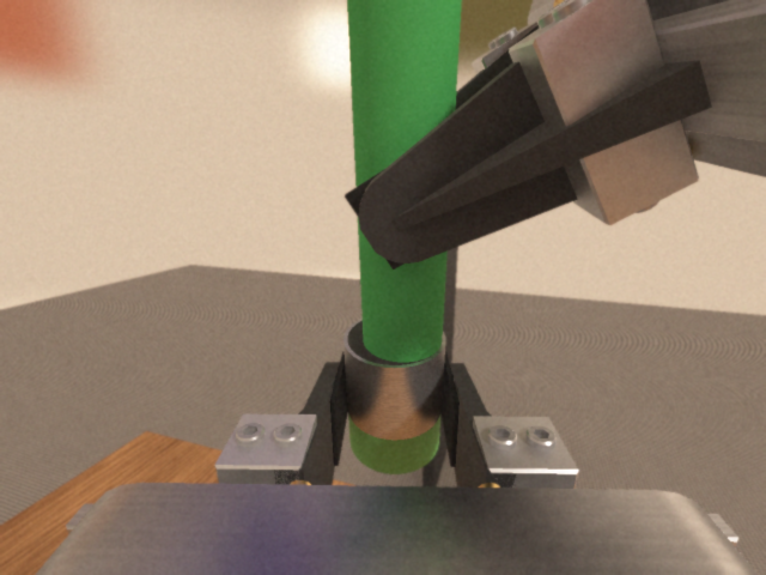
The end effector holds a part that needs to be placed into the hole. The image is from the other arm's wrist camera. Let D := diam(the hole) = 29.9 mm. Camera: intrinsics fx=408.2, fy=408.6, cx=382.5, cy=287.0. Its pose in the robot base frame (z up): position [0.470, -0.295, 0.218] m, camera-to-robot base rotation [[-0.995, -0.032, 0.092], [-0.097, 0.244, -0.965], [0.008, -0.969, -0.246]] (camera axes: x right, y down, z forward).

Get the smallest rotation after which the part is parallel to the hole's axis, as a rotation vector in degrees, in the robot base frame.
[1, 0, 0]

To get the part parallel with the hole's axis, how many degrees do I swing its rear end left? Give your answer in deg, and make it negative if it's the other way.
0

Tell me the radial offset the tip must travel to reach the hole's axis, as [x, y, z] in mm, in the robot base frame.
[2.6, -1.1, 0.2]

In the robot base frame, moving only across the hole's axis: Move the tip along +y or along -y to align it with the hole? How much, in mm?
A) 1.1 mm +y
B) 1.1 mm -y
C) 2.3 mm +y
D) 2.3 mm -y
B

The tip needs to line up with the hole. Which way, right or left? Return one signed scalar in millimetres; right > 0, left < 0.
-2.5

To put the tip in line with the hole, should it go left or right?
Left

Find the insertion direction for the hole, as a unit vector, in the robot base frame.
[0.00, -0.20, -0.98]

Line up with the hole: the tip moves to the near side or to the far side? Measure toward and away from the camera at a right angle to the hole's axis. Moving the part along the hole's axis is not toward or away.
Far side

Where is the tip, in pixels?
[402, 338]

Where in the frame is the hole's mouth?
[394, 336]

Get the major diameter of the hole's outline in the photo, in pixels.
94 px

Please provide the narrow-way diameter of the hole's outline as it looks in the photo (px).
52 px

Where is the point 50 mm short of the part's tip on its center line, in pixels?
[403, 176]

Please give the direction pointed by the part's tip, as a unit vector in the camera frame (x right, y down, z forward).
[0.02, 0.89, 0.45]

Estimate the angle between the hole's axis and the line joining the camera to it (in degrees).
57°

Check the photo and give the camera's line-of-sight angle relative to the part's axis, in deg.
56°

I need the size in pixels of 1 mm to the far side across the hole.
1.7

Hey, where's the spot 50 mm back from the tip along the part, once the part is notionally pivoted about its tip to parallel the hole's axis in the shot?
[404, 176]

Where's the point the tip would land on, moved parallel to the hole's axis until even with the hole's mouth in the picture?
[402, 339]

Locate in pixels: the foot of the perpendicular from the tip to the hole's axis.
[394, 335]
